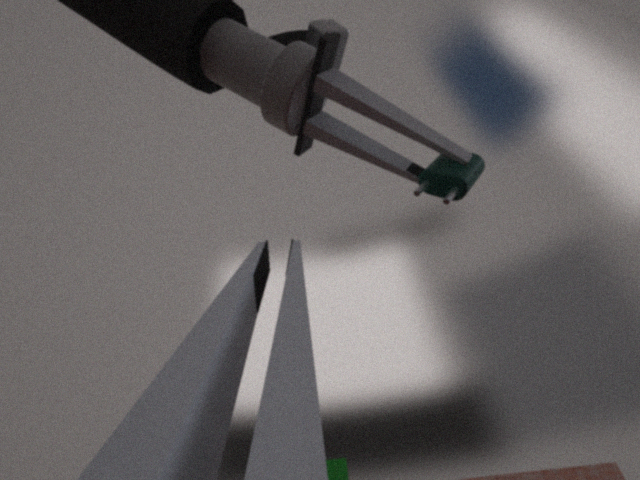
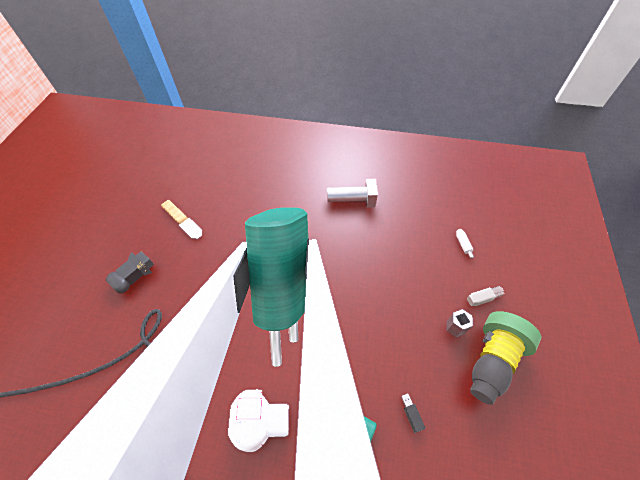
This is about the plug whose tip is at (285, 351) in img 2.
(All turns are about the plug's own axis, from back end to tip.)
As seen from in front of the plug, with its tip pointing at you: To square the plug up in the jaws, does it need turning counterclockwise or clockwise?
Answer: clockwise
